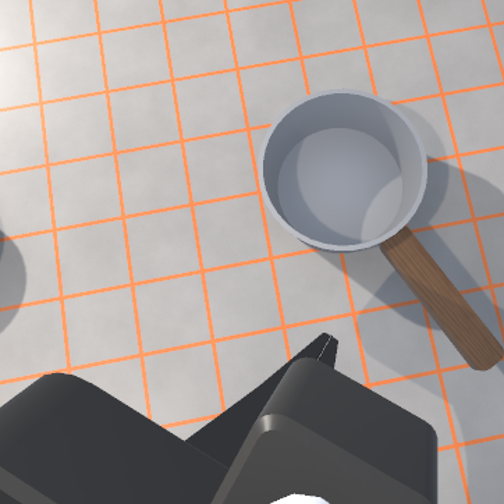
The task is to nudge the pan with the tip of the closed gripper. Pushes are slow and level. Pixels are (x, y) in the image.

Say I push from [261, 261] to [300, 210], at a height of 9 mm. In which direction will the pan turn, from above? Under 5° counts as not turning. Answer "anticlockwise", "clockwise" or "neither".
clockwise

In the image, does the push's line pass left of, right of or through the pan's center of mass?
Left of it

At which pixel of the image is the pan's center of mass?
[347, 189]

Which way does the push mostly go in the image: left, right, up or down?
up
